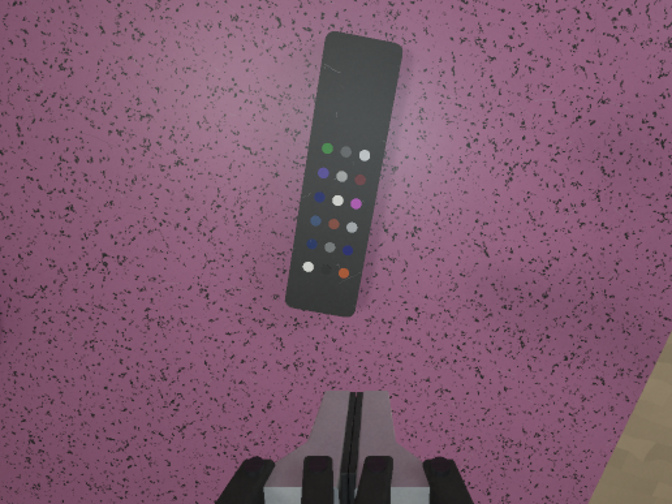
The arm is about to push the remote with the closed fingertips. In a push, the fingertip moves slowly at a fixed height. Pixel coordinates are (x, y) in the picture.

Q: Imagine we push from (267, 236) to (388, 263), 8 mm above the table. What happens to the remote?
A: It slides, and turns counterclockwise by about 40° (seen from above).
